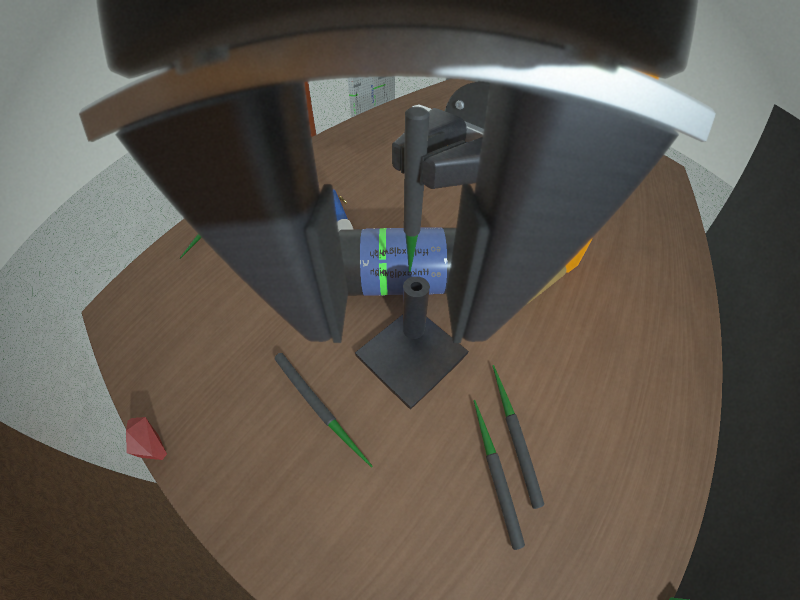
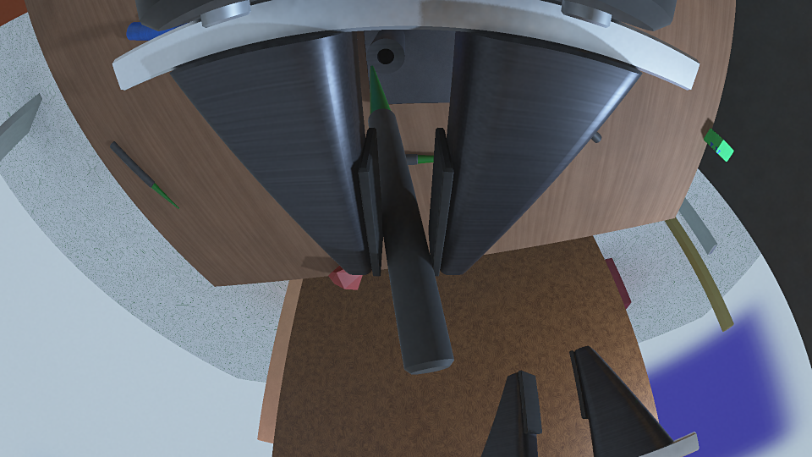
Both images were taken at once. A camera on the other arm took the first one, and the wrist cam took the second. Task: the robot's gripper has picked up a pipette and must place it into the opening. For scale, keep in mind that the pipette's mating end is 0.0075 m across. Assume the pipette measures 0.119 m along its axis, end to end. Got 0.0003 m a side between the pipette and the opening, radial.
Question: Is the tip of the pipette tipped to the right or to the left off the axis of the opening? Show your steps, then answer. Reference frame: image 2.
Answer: Tip at [371, 67]
50 mm back along its center line: [383, 128]
If it were straight, that would be at [355, 110]
The difference has a component of 26.6 px to the right
At about 3.28 px/mm, that's 26.6 / 3.28 = 8.1 mm
Its tail end leans asin(8.1 / 50) = 9° that way, so its tip points to the left
Answer: Left

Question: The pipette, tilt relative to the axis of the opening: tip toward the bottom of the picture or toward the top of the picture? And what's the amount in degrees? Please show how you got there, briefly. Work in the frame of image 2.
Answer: Tip at [371, 67]
50 mm back along its center line: [383, 128]
If it were straight, that would be at [355, 110]
The difference has a component of 20.8 px toward the bottom of the picture
At about 2.93 px/mm, that's 20.8 / 2.93 = 7.1 mm
Its tail end leans asin(7.1 / 50) = 8° that way, so its tip points toward the top of the picture
Answer: Up, 8°

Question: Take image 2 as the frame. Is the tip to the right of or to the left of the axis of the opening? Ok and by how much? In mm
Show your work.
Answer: Tip at [371, 67], opening at [385, 56]
Gap along the axis ≈ 13.5 mm
Pushed straight in, it lands at [374, 60]
Its miss has a component of 11.0 px to the left
Scale that way ≈ 2.08 px/mm
Offset = 11.0 / 2.08 = 5.3 mm
Answer: Left, 5.3 mm

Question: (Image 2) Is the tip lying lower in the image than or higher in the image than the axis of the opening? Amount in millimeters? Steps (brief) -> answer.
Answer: Tip at [371, 67], opening at [385, 56]
Gap along the axis ≈ 13.5 mm
Pushed straight in, it lands at [374, 60]
Its miss has a component of 3.3 px toward the bottom of the picture
Scale that way ≈ 1.92 px/mm
Offset = 3.3 / 1.92 = 1.7 mm
Answer: Lower, 1.7 mm
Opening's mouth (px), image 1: [416, 286]
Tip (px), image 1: [409, 270]
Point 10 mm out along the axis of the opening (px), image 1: [417, 277]
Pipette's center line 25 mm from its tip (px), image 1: [410, 249]
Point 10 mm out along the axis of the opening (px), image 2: [384, 61]
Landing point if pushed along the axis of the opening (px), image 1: [409, 283]
